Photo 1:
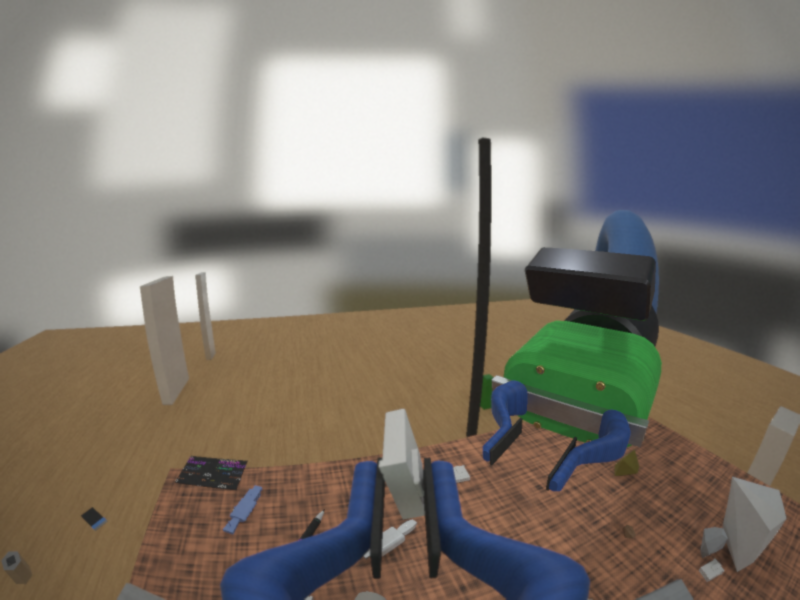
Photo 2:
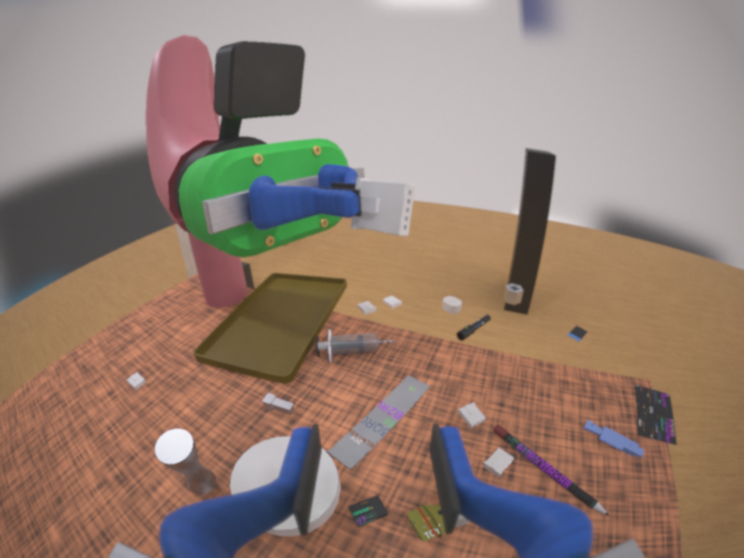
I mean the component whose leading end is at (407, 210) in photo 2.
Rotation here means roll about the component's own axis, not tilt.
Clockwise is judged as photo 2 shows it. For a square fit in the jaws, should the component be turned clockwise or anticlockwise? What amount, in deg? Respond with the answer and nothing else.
15.5° anticlockwise
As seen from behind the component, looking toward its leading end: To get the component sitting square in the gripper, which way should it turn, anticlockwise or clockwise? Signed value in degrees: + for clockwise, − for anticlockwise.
15.5
